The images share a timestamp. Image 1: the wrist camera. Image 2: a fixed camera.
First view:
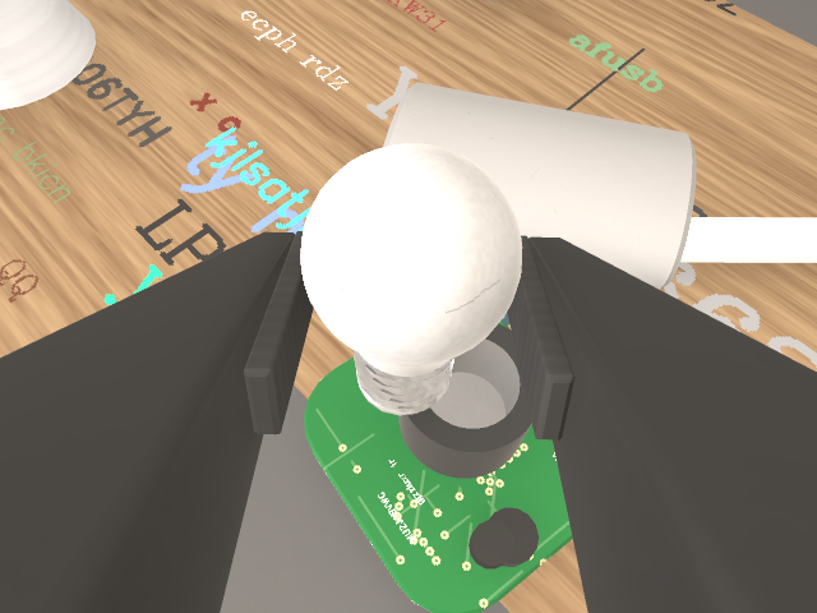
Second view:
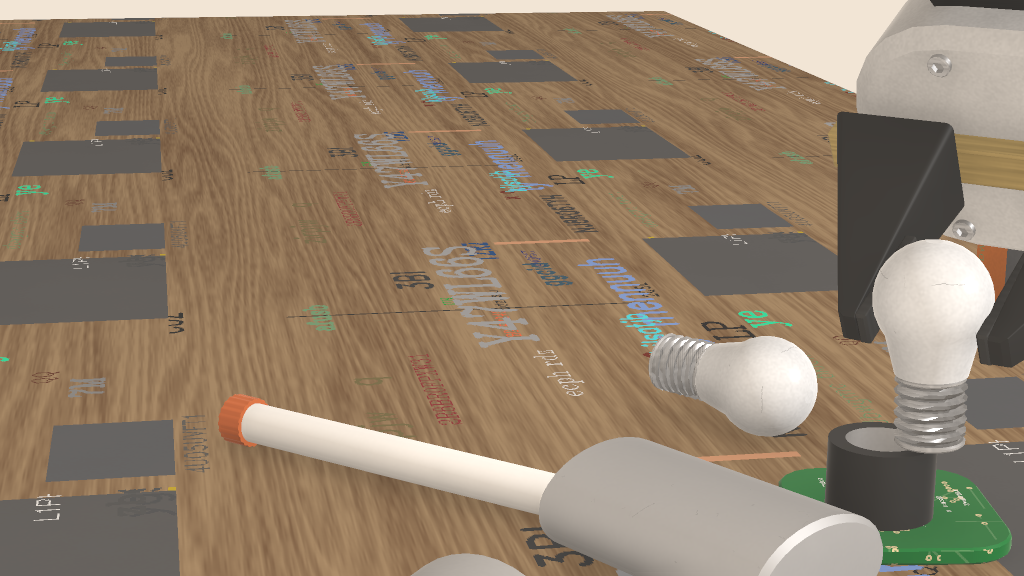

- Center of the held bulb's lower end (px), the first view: (403, 371)
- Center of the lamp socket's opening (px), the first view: (470, 380)
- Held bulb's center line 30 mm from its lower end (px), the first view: (411, 249)
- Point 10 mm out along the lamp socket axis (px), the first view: (477, 351)
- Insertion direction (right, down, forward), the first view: [-0.01, 0.49, 0.87]
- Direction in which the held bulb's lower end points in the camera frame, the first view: [-0.04, 0.51, 0.86]
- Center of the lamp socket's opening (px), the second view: (882, 439)
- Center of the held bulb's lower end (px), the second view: (929, 442)
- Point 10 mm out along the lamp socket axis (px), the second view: (885, 390)
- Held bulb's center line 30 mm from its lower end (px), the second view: (933, 292)
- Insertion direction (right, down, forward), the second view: [-0.01, 0.97, 0.25]
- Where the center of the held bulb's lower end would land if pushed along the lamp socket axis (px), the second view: (928, 449)
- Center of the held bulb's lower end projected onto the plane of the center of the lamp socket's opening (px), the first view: (403, 375)

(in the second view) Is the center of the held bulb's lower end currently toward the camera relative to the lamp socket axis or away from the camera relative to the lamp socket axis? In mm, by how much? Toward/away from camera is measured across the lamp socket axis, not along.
Toward, 4.2 mm

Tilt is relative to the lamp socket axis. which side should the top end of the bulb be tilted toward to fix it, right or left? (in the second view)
right

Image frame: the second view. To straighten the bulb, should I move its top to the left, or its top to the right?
Top to the right

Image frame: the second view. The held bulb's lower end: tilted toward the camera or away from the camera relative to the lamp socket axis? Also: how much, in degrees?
Away, 1°

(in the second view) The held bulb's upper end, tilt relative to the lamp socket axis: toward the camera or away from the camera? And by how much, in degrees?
Toward, 1°

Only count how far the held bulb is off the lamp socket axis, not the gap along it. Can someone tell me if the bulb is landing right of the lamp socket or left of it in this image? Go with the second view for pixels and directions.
It's landing right of it.

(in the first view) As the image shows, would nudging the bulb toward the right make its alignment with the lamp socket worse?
No

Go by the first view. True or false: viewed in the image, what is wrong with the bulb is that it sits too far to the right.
False
